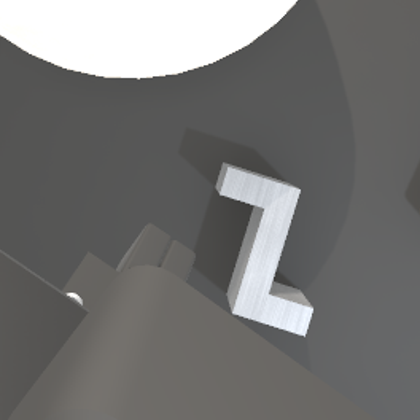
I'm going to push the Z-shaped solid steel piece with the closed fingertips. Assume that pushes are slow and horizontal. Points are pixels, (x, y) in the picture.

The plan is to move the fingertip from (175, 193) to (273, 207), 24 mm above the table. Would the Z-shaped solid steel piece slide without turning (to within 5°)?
No.
